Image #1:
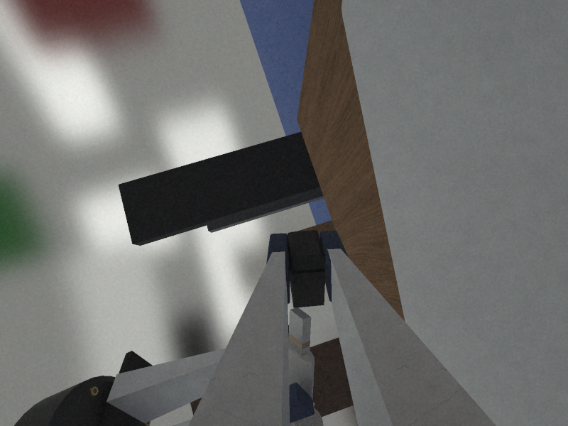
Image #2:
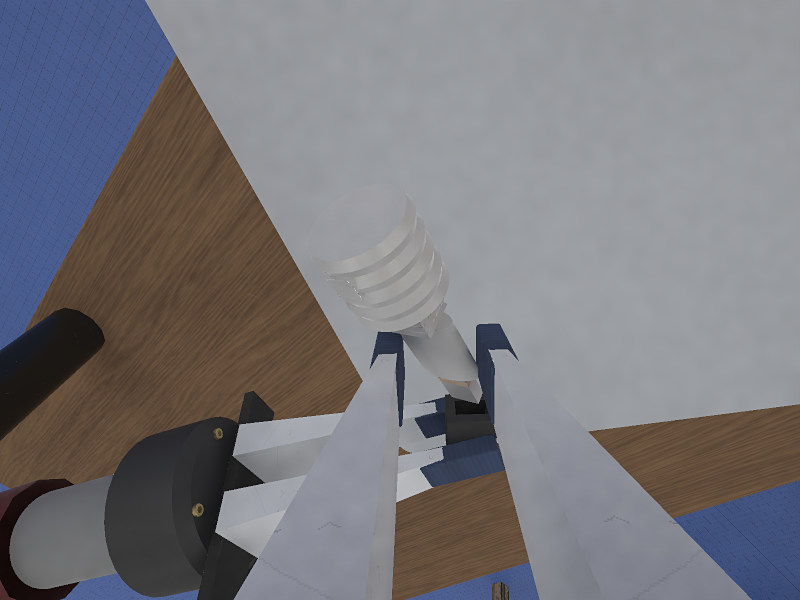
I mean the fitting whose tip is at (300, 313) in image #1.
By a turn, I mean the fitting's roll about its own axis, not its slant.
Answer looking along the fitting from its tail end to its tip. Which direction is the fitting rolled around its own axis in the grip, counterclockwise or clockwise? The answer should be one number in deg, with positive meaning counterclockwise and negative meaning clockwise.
-27
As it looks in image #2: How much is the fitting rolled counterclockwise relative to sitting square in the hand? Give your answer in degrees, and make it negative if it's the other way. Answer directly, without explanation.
-27
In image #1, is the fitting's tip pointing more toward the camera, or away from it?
Toward
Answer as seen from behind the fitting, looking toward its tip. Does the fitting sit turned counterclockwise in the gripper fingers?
No
